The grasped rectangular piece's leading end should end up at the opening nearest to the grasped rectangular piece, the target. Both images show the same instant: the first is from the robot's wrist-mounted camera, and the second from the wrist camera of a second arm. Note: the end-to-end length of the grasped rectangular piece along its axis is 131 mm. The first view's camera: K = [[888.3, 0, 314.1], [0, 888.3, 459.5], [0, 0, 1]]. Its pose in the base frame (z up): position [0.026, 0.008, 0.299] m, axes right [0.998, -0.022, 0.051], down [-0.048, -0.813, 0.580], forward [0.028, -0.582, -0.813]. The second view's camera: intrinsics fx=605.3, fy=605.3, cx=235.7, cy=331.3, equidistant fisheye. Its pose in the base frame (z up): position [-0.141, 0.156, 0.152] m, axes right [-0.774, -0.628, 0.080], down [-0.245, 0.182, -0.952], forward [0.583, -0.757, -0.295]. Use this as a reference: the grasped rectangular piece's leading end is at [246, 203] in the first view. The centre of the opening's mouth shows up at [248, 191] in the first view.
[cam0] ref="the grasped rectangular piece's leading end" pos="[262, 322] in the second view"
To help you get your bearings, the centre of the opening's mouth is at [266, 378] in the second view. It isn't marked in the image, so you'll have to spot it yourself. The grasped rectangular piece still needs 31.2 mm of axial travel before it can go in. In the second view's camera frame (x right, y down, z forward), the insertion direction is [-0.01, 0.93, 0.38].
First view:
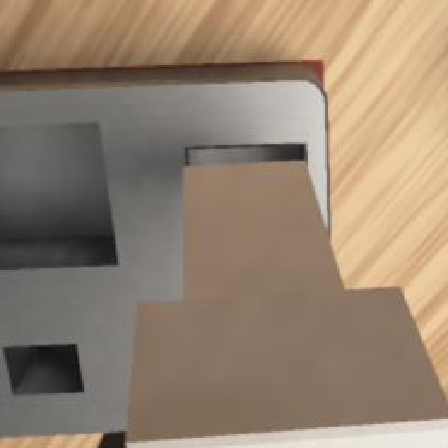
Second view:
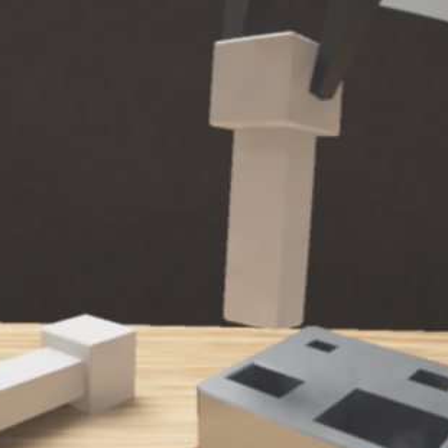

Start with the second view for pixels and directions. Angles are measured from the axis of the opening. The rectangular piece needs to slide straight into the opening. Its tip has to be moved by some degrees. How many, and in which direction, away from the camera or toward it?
10 degrees, away from the camera.

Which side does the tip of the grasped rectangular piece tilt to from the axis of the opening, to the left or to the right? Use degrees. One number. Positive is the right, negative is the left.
-2

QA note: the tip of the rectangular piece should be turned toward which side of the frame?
Right

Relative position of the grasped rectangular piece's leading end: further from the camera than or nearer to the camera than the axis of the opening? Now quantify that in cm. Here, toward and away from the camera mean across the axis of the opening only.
Nearer, 0.27 cm

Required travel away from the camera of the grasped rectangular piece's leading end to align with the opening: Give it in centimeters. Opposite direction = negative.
0.27

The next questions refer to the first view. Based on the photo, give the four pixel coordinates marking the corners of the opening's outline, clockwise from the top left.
[187, 150], [303, 146], [306, 230], [195, 234]

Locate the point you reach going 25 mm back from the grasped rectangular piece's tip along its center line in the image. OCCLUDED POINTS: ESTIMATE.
[252, 244]

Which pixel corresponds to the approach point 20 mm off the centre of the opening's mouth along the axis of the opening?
[247, 207]

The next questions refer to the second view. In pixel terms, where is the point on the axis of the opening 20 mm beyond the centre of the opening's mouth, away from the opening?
[267, 342]

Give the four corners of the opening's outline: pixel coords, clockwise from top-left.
[225, 377], [254, 361], [306, 379], [278, 397]

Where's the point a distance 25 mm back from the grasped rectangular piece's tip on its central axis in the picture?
[266, 270]

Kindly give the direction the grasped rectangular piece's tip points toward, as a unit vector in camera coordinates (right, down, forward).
[-0.06, 0.97, 0.22]

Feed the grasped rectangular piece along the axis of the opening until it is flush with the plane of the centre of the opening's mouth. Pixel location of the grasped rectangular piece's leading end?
[261, 381]

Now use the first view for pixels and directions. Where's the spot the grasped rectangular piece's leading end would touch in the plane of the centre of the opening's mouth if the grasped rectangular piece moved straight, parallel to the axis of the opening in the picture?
[248, 178]

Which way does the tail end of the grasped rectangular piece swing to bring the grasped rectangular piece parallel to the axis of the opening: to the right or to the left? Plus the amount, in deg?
Left, 4°

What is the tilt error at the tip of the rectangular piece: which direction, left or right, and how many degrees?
Left, 4°
